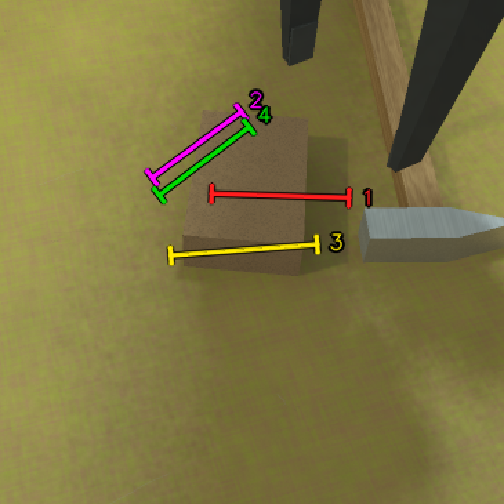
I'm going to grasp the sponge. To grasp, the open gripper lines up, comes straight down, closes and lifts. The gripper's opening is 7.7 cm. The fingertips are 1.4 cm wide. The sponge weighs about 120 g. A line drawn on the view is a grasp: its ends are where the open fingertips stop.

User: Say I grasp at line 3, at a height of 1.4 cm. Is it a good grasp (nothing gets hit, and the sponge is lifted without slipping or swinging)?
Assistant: Yes.
